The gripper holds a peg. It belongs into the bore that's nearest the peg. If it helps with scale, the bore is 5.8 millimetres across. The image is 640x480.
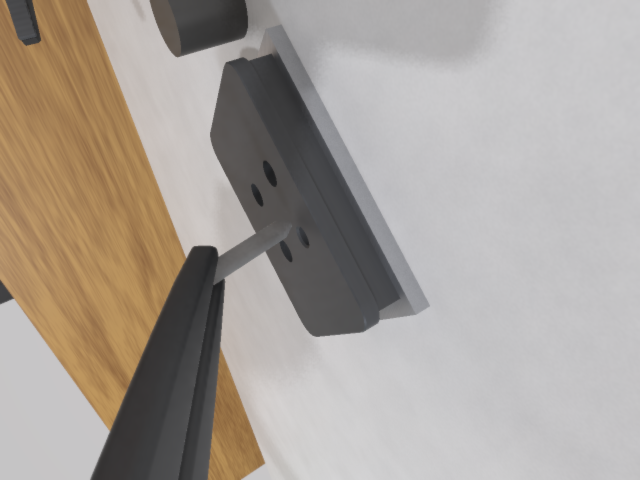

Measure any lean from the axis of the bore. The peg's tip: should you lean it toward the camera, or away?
toward
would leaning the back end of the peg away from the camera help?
yes
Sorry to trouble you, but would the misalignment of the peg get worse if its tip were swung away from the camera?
Yes
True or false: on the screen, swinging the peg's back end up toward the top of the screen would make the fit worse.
False
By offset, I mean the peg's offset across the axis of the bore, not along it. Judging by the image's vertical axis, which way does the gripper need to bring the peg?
Down
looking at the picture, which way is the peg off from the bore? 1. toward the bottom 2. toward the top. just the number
2
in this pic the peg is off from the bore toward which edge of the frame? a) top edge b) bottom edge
a
